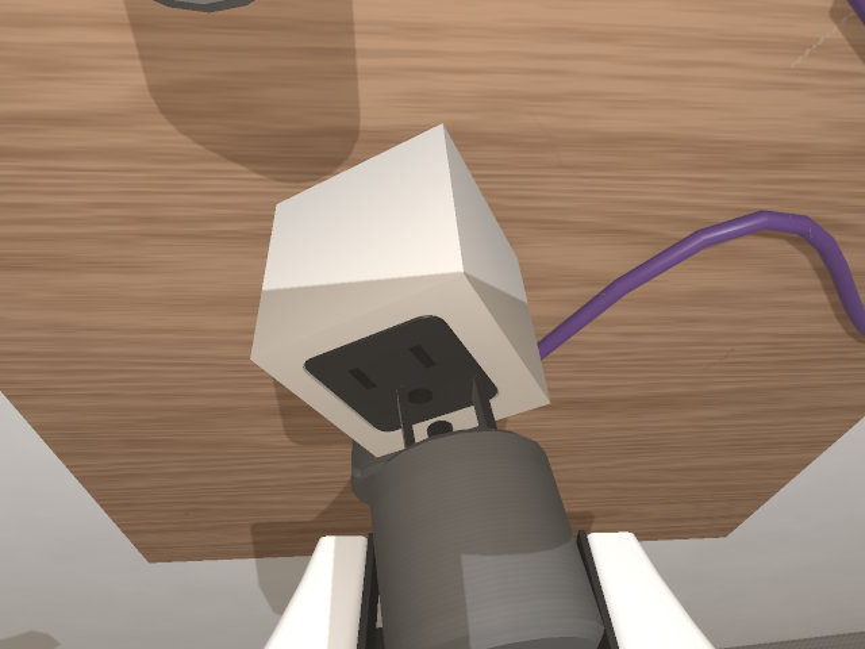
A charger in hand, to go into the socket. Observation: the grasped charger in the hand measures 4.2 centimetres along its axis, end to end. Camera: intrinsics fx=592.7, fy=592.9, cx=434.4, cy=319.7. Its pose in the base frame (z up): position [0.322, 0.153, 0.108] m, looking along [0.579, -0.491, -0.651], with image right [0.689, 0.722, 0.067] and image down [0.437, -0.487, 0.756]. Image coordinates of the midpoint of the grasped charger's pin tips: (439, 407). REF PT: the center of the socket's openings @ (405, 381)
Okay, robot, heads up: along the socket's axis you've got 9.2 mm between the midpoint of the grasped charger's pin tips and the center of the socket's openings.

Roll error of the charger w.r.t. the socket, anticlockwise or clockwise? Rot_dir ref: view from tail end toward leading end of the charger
Clockwise
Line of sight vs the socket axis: 55°
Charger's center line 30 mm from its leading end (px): (476, 585)
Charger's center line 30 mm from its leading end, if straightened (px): (454, 589)
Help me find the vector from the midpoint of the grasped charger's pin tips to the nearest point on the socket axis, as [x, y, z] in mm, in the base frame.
[-0.5, -7.4, 0.0]
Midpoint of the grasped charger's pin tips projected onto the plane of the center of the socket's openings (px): (435, 365)
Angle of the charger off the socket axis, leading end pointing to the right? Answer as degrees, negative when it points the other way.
-6
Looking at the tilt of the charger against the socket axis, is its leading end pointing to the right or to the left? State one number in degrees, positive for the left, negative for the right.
6
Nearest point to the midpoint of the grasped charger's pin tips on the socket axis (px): (407, 424)
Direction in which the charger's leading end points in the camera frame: [-0.17, -0.73, 0.66]
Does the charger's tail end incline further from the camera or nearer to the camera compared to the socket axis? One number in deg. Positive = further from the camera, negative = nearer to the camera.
-1
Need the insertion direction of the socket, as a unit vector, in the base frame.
[0.00, 0.00, -1.00]
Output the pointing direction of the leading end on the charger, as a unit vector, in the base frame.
[-0.05, -0.09, -0.99]
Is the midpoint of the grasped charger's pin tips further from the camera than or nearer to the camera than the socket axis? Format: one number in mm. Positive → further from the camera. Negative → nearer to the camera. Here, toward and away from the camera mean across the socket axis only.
-5
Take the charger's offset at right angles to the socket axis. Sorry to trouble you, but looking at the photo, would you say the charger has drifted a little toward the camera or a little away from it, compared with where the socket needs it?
toward
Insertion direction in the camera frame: [-0.07, -0.76, 0.65]
